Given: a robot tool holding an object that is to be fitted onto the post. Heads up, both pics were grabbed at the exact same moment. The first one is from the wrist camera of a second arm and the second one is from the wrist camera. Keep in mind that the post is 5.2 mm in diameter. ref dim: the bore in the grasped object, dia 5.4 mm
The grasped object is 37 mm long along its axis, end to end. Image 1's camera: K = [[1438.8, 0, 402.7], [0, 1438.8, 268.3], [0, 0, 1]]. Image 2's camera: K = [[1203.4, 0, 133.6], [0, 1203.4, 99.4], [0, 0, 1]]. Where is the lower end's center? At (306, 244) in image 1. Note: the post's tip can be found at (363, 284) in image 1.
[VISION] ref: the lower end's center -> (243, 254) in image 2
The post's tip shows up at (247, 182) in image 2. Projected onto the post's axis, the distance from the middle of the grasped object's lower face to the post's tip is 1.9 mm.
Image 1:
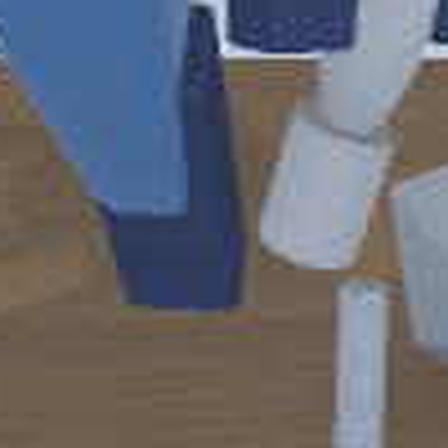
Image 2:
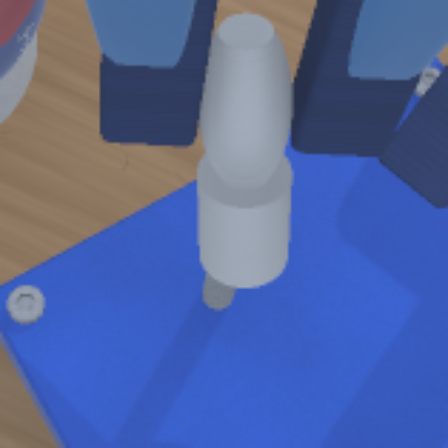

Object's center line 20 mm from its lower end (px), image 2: (244, 142)
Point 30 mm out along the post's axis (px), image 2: (277, 69)
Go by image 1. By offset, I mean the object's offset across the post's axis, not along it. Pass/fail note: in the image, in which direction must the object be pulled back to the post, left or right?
Right
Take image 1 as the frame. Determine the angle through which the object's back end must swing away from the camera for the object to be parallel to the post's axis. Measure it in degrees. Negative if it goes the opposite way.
+11
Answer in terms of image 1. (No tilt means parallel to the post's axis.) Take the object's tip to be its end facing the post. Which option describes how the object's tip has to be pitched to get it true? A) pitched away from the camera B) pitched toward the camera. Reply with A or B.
B
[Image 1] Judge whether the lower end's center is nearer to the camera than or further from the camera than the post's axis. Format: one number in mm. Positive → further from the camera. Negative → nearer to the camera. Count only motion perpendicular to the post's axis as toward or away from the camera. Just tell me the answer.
+9
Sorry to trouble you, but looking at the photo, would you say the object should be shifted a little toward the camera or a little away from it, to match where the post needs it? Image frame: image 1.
toward
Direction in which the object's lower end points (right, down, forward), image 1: [-0.31, 0.85, 0.42]
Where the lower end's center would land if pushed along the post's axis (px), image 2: (242, 259)
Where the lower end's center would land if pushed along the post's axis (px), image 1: (306, 260)
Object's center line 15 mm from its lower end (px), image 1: (347, 121)
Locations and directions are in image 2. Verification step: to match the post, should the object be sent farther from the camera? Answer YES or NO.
YES
